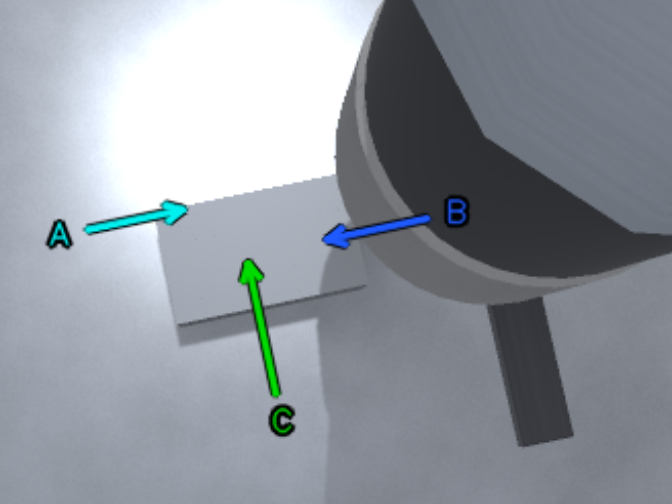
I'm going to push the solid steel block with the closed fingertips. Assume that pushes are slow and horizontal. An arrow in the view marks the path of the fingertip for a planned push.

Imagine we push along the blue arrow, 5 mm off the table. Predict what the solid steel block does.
It slides along with almost no turn.
